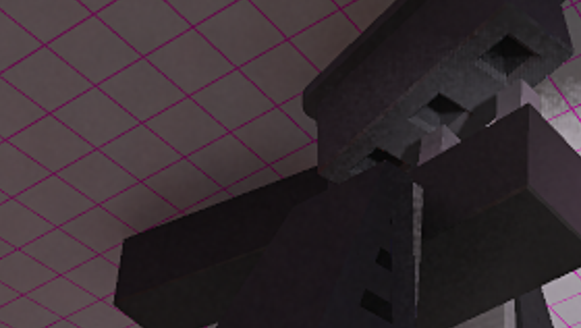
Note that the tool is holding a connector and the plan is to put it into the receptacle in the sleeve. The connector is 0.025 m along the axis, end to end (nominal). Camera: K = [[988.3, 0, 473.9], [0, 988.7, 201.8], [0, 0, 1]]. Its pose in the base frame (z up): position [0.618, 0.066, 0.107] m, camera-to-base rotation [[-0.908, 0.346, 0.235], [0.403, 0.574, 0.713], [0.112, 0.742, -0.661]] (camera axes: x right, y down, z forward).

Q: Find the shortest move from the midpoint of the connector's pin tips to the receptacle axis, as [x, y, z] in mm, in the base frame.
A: [-0.2, -0.1, 0.0]

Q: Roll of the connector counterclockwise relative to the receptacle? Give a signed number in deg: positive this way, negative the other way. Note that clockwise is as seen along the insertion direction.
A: -7

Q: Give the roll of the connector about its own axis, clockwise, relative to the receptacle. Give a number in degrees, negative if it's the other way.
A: 7

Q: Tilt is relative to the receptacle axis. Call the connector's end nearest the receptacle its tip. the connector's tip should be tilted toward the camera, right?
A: yes

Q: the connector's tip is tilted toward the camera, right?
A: no

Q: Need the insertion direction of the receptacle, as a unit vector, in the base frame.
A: [0.00, 0.00, -1.00]

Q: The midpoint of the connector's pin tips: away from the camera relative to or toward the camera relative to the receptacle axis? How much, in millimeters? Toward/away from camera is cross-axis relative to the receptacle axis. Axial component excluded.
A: Away, 0.2 mm

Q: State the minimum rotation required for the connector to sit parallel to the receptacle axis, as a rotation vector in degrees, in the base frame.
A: [-7, -7, 0]

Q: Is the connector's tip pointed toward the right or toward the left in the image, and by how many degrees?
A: Toward the right, 9°

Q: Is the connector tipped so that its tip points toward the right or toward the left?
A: Its tip points toward the right.

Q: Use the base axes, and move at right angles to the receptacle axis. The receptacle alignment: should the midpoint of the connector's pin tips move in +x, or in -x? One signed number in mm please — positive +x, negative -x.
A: -0.2
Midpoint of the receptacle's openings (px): (440, 116)
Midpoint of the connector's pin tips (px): (442, 139)
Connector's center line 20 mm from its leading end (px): (429, 259)
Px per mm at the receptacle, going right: 7.8
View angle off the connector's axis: 42°
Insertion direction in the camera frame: [-0.11, -0.74, 0.66]
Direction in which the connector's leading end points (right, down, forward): [0.05, -0.71, 0.70]
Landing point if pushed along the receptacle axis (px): (439, 118)
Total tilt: 10°
